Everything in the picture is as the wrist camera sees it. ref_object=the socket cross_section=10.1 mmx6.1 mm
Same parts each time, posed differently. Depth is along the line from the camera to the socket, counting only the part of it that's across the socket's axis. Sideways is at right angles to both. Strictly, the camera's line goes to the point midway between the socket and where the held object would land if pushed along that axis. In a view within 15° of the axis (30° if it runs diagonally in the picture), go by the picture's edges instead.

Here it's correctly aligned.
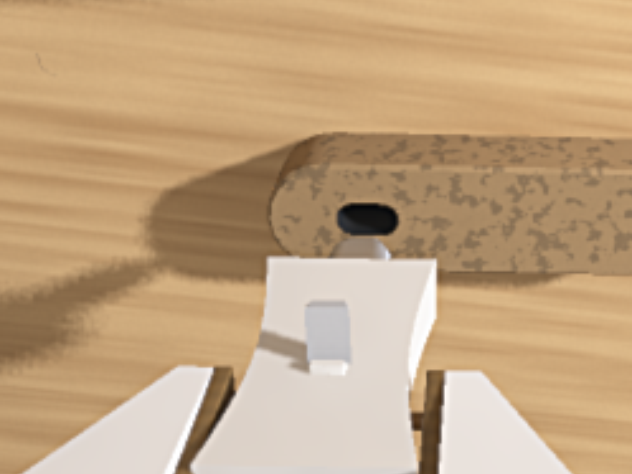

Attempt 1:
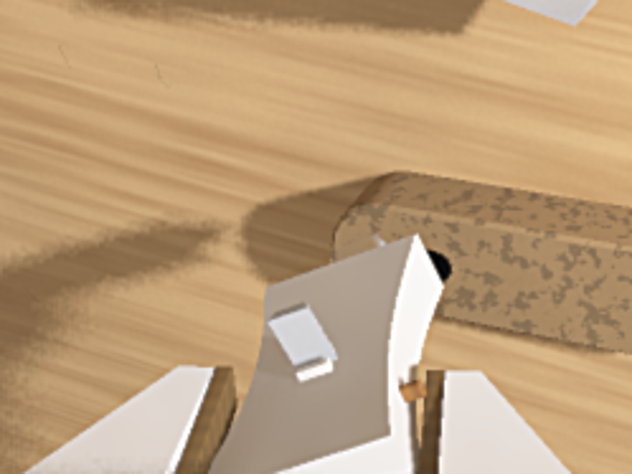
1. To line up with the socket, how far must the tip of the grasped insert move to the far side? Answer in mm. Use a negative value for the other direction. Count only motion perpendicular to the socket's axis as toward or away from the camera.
2.2

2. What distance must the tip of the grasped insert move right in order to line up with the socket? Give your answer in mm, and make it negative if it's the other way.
9.2

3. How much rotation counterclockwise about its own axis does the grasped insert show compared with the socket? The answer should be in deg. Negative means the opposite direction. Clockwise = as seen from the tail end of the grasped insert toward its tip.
24

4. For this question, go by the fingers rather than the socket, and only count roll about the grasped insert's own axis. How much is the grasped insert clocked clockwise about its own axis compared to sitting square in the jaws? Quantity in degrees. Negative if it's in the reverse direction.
-24

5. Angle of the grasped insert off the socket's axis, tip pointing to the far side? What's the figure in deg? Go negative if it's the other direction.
9
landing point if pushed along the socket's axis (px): [381, 221]
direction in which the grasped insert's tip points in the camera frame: [-0.01, -0.44, 0.90]

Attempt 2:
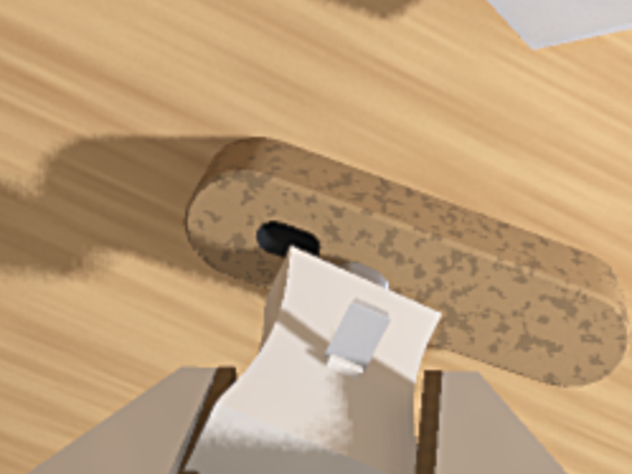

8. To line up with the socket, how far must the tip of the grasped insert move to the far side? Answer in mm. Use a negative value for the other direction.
-1.8

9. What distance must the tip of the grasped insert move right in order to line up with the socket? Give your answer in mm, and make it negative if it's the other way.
-12.3

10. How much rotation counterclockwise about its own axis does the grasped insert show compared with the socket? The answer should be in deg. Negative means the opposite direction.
-4

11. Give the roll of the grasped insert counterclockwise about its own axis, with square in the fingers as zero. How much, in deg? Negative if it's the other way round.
-25

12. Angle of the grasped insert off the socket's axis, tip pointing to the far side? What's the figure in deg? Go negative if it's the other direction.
8
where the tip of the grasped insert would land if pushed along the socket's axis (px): [363, 271]
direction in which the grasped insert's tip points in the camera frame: [-0.01, -0.30, 0.95]

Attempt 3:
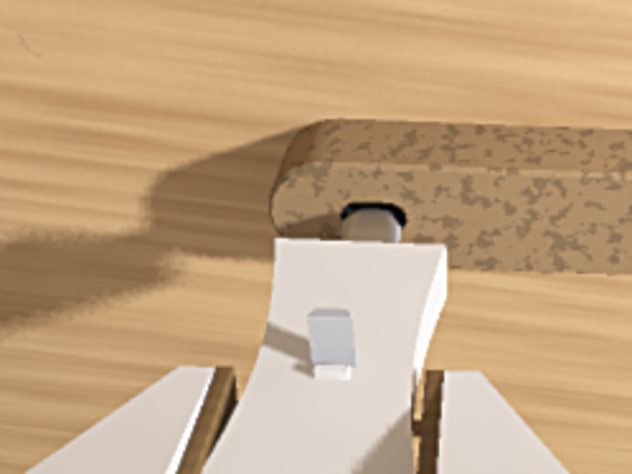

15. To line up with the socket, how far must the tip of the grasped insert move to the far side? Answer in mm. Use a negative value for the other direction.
0.2

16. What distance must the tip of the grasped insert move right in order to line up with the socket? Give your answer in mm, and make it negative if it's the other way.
0.1

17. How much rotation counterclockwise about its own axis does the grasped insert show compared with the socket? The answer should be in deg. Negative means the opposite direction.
0

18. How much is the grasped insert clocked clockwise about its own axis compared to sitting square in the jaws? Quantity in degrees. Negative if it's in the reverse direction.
0

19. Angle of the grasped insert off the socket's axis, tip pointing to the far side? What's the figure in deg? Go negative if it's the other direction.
0
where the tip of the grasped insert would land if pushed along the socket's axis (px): [373, 216]
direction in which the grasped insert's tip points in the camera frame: [0.03, -0.57, 0.82]

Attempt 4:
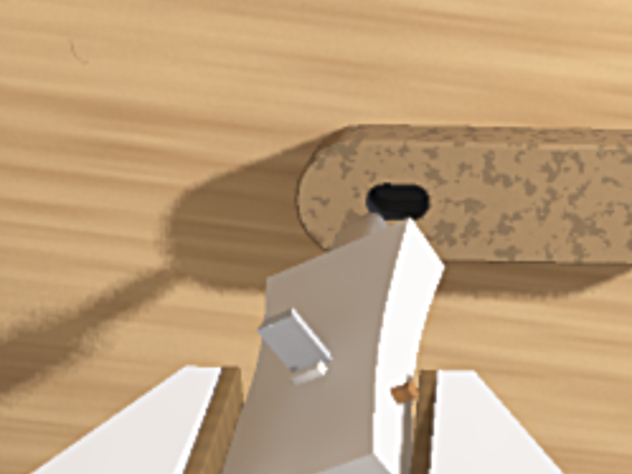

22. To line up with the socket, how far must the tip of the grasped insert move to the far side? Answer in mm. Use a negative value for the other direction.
-3.5

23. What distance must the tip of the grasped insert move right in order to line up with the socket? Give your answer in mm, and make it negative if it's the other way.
3.7

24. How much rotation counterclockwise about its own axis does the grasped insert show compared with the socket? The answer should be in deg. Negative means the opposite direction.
29

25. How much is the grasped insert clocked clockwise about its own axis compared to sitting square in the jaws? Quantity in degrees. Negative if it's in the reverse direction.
-29

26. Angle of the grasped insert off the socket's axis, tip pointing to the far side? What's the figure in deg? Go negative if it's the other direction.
-18
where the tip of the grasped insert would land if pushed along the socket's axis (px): [368, 215]
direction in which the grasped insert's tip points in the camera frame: [0.01, -0.53, 0.85]

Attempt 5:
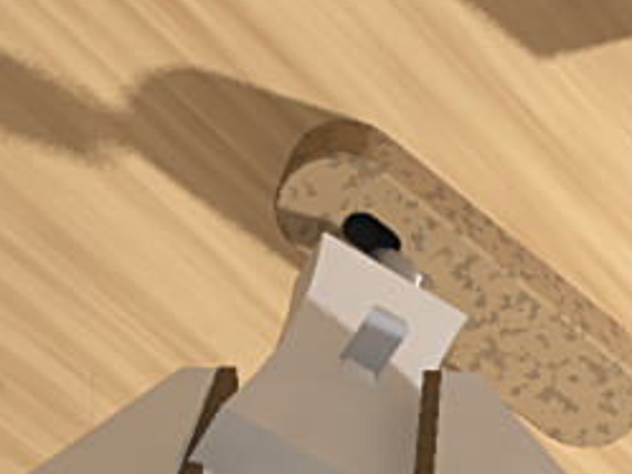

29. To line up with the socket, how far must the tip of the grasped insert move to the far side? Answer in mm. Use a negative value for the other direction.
-3.3

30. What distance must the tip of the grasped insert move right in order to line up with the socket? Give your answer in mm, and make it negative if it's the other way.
-4.4

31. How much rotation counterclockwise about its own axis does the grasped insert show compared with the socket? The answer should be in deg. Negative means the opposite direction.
12

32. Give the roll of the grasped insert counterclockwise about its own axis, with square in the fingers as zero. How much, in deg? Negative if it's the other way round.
-30

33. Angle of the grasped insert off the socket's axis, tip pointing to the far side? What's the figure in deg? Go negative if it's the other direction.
3
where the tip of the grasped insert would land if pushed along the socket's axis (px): [396, 259]
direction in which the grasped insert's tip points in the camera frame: [0.10, -0.36, 0.93]
